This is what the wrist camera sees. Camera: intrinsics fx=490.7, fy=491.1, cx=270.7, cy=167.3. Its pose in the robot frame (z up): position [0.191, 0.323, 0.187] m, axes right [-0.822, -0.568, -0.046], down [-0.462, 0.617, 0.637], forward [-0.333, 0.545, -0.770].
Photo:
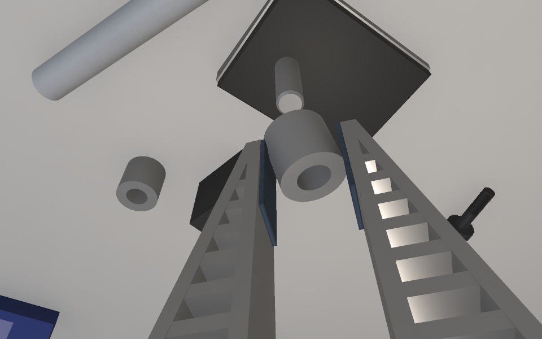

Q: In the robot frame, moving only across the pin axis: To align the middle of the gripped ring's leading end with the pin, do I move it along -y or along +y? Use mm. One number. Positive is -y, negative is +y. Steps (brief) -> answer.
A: Move right ≈ -0.4 mm, along [-0.76, -0.65, -0.07]
Move to the far side ≈ 0.5 mm, along [-0.65, 0.75, 0.08]
y: -0.4 × -0.65 + 0.5 × 0.75 = 0.6 mm
So: -0.6

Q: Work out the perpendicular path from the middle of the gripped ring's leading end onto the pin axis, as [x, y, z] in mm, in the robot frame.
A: [0.0, 0.6, 0.1]

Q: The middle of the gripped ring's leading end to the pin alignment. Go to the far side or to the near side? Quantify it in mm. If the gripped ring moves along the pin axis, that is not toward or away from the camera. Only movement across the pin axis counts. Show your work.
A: Leading end at (294, 134), pin at (290, 104)
Gap along the axis ≈ 20.8 mm
Pushed straight on, it lands at (291, 102)
Its miss has a component of 1.3 px to the near side
Scale that way ≈ 2.62 px/mm
Offset = 1.3 / 2.62 = 0.5 mm
So: 0.5 mm to the far side

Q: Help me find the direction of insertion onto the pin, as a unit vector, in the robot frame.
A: [0.00, 0.10, -0.99]

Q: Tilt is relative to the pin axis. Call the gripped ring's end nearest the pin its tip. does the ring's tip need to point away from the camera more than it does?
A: yes

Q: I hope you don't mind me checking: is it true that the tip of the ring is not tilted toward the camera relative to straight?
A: No

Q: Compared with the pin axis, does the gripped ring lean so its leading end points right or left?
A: left

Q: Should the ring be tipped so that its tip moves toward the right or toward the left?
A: Its tip should move toward the right.

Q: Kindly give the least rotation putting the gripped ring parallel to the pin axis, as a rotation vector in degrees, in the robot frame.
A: [0, 18, 2]
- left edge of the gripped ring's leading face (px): (263, 142)
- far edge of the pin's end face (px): (291, 114)
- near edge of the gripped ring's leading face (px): (293, 109)
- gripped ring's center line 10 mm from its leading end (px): (304, 156)
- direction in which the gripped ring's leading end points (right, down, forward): [-0.26, -0.69, 0.67]
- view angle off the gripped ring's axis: 45°
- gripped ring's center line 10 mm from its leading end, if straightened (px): (296, 152)
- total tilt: 18°
